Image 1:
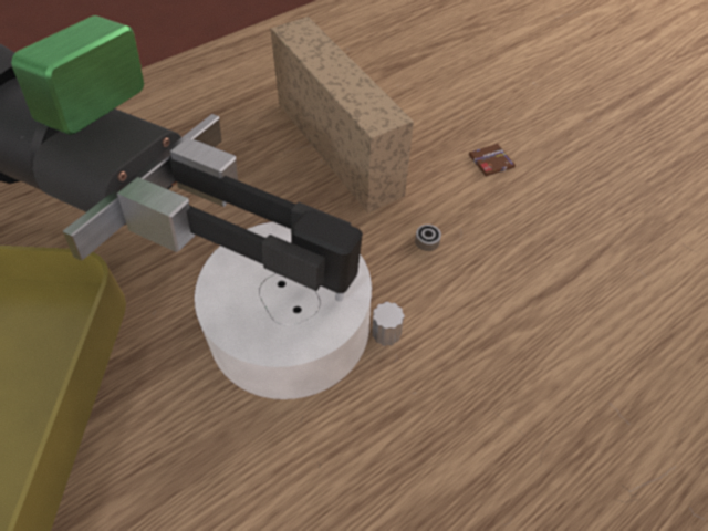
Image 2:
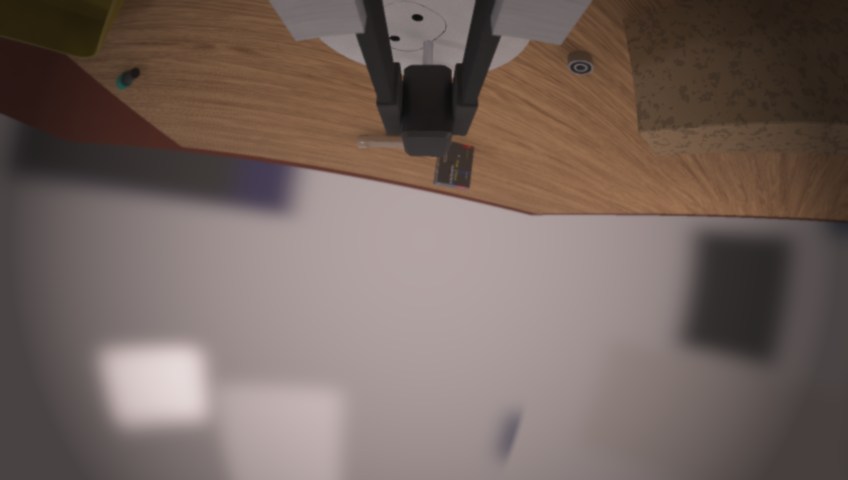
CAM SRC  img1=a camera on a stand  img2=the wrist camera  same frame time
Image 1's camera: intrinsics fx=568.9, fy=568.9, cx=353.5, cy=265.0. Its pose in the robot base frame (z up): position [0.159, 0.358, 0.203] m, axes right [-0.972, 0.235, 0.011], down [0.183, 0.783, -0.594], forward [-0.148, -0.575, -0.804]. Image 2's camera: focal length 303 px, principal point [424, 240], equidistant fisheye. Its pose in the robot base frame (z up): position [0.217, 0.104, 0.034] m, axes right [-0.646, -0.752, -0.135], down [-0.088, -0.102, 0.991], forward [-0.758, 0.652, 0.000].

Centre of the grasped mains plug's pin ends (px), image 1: [323, 292]
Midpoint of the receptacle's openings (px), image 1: [289, 296]
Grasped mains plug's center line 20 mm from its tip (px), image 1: [324, 267]
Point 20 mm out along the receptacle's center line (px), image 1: [286, 275]
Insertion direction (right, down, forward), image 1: [-0.01, 0.59, 0.80]
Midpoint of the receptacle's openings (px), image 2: [405, 28]
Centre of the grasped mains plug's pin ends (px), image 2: [427, 53]
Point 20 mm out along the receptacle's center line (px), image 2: [397, 65]
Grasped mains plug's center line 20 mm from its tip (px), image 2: [427, 90]
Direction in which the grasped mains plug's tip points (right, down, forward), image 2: [0.02, -1.00, -0.01]
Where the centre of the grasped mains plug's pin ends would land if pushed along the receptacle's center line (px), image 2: [428, 50]
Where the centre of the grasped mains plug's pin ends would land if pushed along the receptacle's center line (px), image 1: [323, 294]

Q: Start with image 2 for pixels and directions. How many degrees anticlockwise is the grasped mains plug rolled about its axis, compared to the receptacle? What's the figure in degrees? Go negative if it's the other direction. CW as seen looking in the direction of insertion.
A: 33

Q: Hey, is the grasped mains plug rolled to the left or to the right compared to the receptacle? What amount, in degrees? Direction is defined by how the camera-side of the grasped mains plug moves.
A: 33° left

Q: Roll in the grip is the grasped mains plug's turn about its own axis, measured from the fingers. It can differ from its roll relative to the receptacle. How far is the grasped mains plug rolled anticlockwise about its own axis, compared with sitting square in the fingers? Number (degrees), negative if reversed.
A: 0

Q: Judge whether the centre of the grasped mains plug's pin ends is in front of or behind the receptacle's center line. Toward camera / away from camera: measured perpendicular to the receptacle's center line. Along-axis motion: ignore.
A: Behind

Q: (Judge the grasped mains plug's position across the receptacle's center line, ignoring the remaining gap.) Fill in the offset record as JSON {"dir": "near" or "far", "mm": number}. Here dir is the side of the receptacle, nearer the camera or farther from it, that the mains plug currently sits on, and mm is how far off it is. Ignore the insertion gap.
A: {"dir": "far", "mm": 14.1}

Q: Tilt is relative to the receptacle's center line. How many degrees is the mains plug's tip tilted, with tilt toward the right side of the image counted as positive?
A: -7°
